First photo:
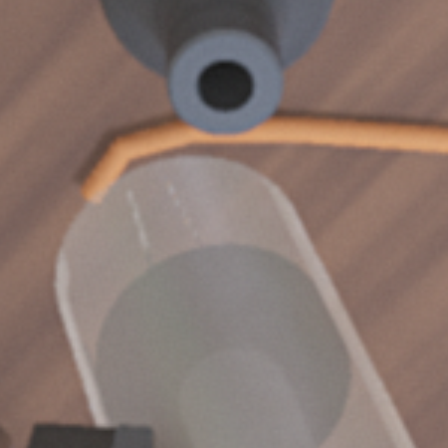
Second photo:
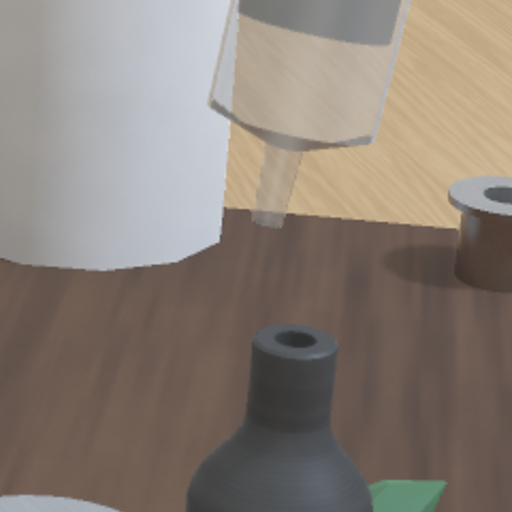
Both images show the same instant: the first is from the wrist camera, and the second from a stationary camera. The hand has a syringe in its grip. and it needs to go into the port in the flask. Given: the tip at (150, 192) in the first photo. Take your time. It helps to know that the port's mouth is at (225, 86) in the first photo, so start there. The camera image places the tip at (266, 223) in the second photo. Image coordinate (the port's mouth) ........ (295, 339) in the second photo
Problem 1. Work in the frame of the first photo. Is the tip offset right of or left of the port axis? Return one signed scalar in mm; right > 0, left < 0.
-6.8
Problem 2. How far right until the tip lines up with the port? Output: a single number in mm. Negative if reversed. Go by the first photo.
6.8
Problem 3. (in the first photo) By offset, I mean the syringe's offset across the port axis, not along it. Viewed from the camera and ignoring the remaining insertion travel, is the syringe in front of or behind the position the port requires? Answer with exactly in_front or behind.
behind
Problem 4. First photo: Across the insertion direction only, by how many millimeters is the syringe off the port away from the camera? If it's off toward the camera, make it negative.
+0.8 mm
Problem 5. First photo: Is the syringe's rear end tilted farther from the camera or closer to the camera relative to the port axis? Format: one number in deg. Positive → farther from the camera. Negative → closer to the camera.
-1
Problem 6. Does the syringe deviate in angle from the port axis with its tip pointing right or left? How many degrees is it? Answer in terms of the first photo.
Left, 11 degrees
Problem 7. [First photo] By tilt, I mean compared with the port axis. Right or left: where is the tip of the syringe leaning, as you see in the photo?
left
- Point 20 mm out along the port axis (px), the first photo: (233, 203)
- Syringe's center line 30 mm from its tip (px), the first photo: (233, 397)
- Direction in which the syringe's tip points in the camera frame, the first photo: [-0.26, -0.63, 0.73]
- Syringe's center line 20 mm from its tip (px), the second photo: (306, 57)
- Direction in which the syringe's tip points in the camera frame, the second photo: [-0.20, 0.93, 0.30]
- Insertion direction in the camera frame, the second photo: [-0.04, 0.91, 0.41]
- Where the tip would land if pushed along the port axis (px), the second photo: (255, 351)
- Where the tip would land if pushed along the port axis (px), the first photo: (149, 96)
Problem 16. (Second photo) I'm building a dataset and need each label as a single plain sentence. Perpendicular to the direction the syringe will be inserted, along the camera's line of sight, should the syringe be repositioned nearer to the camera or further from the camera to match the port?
It should be repositioned further from the camera.
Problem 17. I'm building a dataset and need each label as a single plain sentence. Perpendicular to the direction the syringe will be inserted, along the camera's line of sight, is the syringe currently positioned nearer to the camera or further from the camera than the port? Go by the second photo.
It is positioned nearer to the camera.
